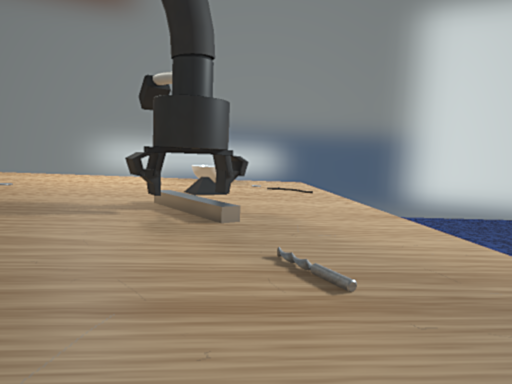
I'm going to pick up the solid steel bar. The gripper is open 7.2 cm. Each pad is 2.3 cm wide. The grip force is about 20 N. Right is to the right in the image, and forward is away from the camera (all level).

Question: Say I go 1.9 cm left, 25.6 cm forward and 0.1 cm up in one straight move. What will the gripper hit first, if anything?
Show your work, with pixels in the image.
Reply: Path of the gripper's tip: (190, 193) to (204, 177)
Height above the table: 1.9 cm to 2.0 cm
Nothing is in the way.
Answer: Nothing
